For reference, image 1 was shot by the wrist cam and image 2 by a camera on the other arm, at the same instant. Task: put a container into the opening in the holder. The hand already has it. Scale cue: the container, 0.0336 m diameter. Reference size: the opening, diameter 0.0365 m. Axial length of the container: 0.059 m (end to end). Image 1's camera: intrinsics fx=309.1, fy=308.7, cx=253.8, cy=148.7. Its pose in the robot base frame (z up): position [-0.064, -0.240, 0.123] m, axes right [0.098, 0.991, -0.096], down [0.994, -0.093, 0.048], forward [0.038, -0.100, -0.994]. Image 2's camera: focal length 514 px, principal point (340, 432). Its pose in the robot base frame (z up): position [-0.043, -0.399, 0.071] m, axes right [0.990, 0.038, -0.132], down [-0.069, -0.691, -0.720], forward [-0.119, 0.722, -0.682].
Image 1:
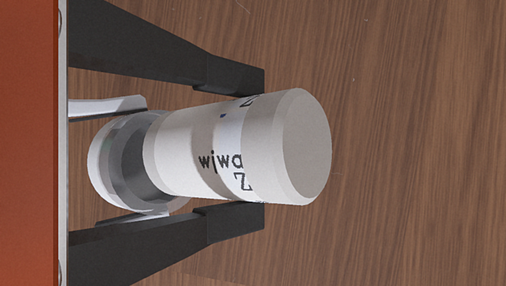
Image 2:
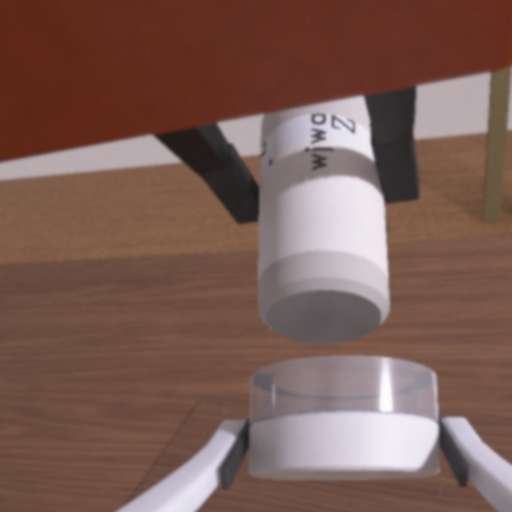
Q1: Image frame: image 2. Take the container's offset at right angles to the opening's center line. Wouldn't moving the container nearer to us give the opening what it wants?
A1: No
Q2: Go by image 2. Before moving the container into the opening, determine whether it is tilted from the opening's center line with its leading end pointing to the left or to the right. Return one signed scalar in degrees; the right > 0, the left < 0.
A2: 0.8
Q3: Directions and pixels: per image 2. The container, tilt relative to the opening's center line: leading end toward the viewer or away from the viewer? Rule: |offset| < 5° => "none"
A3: Toward
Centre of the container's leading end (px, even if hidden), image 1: (177, 153)
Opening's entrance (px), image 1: (162, 162)
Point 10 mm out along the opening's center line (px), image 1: (174, 163)
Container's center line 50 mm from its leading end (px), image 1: (282, 147)
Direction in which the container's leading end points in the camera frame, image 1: [-0.79, 0.04, 0.61]
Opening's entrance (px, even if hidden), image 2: (343, 381)
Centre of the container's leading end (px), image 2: (324, 319)
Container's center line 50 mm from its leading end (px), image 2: (320, 157)
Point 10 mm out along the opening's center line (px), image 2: (342, 343)
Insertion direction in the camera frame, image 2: [0.01, 0.99, -0.14]
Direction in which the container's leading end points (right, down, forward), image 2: [0.03, 0.97, -0.25]
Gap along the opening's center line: 16.0 mm
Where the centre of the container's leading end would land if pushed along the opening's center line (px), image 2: (324, 380)
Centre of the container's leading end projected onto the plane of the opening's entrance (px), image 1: (157, 152)
